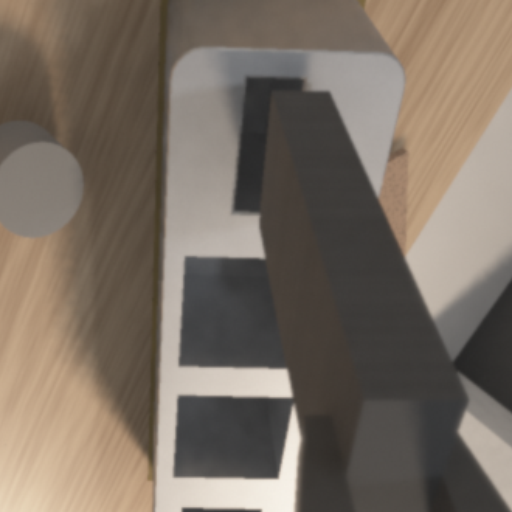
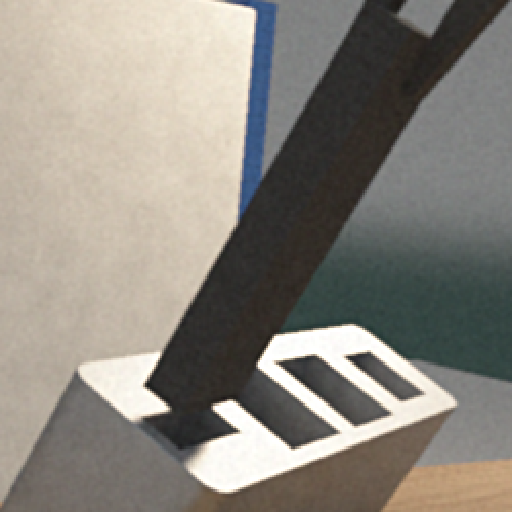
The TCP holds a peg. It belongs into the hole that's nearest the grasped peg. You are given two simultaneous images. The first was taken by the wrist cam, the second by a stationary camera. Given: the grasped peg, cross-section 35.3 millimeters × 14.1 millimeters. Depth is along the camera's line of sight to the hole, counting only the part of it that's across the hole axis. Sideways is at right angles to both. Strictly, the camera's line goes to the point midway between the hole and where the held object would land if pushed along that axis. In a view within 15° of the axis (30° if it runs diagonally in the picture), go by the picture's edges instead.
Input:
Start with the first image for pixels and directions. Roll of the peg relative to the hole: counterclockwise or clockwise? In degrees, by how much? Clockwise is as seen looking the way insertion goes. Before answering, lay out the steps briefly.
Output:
Across its tip, its midline runs from (264, 162) to (319, 162)
Matched to the hole, that would run from (264, 161) to (319, 162)
So it's rolled about 2° counterclockwise
Final answer: 2° counterclockwise

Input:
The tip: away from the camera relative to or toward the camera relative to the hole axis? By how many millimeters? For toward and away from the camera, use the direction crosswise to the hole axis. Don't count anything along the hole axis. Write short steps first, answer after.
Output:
The first image: tip at (292, 162), hole at (266, 150)
The second image: tip at (191, 393), hole at (193, 424)
Let g be the gap along the axis, d the offset away from the first image's camera, and s the offset to the right in the first image
s ≈ 5.4 mm
In the first image it looks 4.7 mm out along the axis: 0.4 g + 0.92 d - 0.03 s = 4.7
In the second image it looks 7.4 mm out along the axis: 0.92 g + 0.4 d - 0.01 s = 7.4
Solving: g = 7.2 mm, d = 2.2 mm
Final answer: 2.2 mm away

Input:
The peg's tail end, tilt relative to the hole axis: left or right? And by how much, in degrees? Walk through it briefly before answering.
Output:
Tip at (292, 162)
50 mm back along its center line: (321, 261)
If it were straight, that would be at (321, 261)
The difference has a component of 0.0 px right
At about 4.9 px/mm, that's 0.0 / 4.9 = 0.0 mm
Its tail end leans asin(0.0 / 50) = 0° that way
Final answer: 0°

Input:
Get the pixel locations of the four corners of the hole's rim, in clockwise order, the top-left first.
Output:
(246, 78), (304, 79), (284, 214), (233, 212)

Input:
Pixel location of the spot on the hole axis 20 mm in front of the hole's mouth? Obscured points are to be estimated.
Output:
(275, 183)

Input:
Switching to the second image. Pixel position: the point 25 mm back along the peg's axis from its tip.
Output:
(233, 323)

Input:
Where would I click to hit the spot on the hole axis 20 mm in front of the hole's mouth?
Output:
(227, 369)

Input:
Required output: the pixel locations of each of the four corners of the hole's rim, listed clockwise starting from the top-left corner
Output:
(143, 417), (206, 402), (240, 431), (180, 449)

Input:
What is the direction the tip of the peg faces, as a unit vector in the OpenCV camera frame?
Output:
[-0.49, 0.79, 0.37]

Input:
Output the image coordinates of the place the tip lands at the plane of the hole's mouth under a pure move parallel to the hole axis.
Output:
(179, 412)

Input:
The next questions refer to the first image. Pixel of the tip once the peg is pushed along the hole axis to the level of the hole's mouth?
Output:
(288, 150)

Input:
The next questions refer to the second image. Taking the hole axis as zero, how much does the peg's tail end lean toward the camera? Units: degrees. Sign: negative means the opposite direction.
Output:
0
